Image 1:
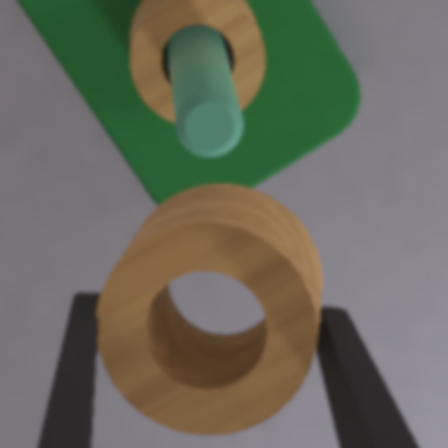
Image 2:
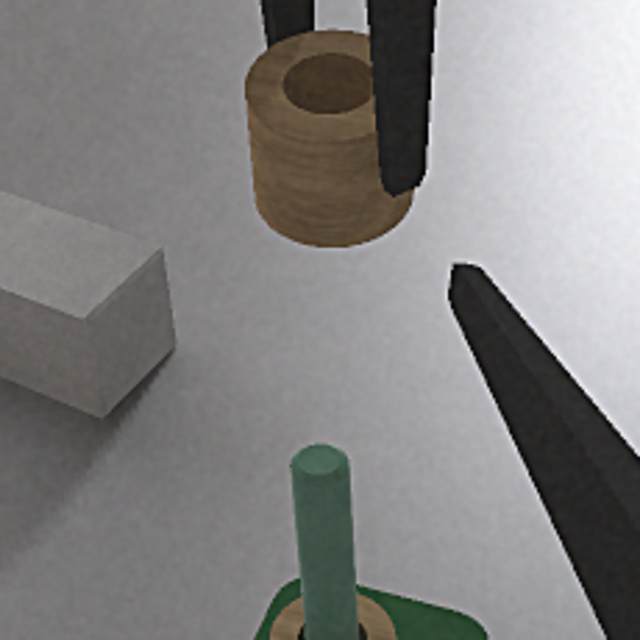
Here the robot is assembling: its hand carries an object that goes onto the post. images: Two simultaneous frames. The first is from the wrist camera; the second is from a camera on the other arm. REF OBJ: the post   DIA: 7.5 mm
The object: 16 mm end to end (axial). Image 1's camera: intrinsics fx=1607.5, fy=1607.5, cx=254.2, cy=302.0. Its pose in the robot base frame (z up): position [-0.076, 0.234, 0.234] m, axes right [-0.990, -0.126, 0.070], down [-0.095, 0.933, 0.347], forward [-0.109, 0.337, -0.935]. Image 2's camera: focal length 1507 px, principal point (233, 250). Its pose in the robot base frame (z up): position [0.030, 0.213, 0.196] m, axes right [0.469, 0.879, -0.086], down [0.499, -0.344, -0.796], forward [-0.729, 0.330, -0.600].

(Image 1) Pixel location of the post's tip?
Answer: (209, 126)

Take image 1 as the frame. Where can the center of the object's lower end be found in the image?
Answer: (223, 281)

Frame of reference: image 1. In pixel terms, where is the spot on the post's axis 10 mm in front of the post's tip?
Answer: (214, 150)

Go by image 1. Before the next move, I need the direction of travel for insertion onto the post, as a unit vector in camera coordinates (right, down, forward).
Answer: [-0.07, -0.35, 0.94]

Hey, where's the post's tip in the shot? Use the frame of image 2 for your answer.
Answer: (319, 459)

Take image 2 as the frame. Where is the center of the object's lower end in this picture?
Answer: (333, 192)

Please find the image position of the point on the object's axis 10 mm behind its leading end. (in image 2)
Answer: (331, 124)

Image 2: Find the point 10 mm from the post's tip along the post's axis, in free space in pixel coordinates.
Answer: (315, 400)

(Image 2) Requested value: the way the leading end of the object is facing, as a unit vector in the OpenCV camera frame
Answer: [0.07, 0.69, 0.72]

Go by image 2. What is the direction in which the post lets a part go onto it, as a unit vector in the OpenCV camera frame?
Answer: [0.09, 0.80, 0.60]

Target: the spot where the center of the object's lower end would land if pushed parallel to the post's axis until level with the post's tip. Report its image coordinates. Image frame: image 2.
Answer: (348, 446)

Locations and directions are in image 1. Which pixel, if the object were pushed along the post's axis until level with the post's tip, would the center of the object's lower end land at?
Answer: (205, 163)

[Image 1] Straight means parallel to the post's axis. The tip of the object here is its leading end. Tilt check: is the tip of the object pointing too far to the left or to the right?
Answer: right

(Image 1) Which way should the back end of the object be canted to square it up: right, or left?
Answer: It should be canted right.

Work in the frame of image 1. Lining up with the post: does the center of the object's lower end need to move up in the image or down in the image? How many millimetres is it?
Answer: 4.1 mm up

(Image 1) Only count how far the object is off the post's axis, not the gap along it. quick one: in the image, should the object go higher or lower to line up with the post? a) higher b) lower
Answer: a

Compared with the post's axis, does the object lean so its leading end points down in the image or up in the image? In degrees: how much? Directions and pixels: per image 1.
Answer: 5° down

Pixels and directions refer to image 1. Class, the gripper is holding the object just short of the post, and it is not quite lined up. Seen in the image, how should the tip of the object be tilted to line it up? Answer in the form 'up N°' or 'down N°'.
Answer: up 5°
